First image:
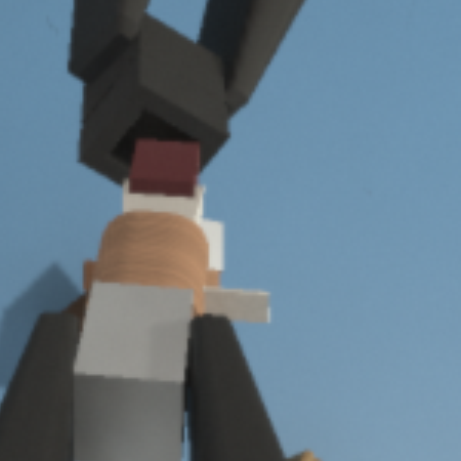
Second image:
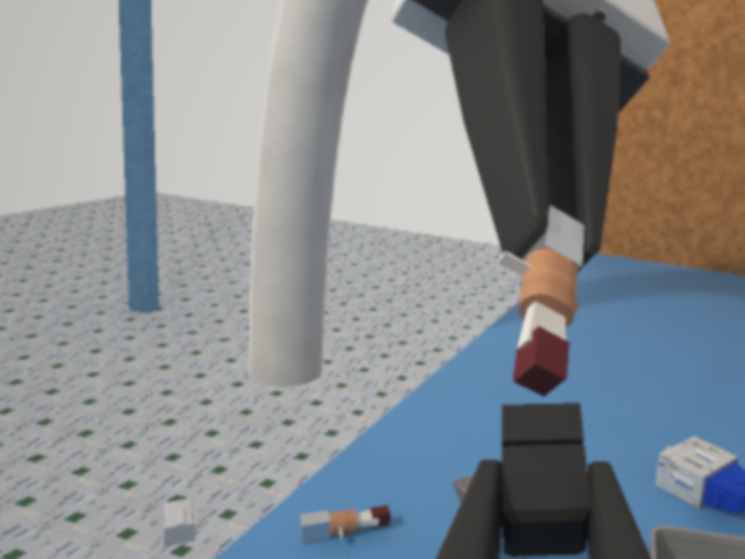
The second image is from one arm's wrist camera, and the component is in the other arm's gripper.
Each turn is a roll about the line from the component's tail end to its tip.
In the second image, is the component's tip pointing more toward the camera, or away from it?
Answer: Toward
